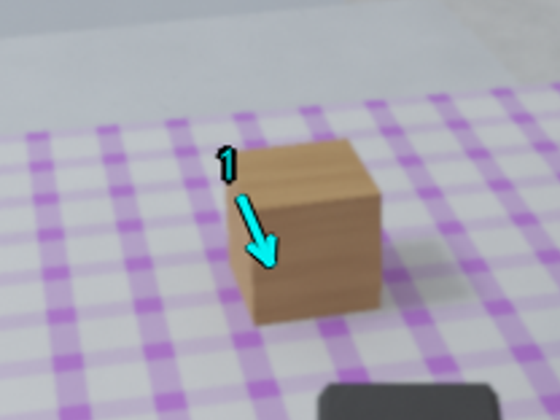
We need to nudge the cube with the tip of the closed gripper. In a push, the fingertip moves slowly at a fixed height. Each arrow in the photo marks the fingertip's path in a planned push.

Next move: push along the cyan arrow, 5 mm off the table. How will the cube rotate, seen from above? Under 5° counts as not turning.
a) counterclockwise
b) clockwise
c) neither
a
